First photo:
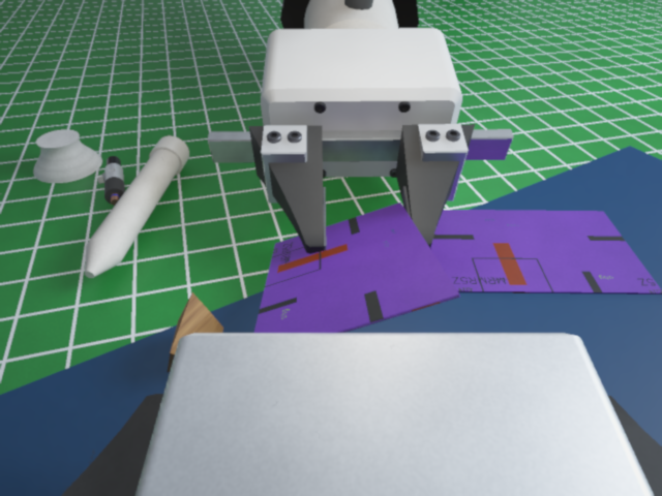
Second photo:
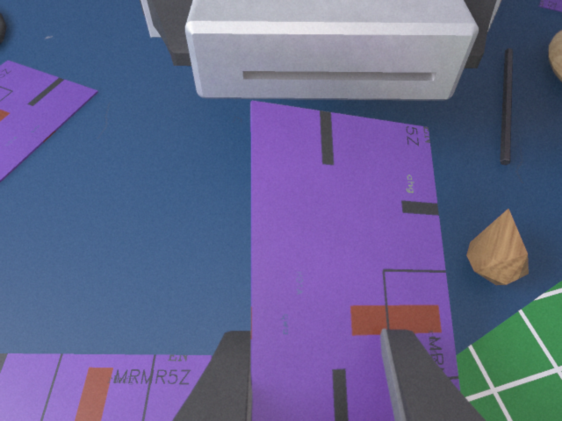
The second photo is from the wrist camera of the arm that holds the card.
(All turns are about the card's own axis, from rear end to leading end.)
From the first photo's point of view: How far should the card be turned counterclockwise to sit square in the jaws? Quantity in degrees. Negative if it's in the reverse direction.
-18
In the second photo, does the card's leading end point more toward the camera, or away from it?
Away
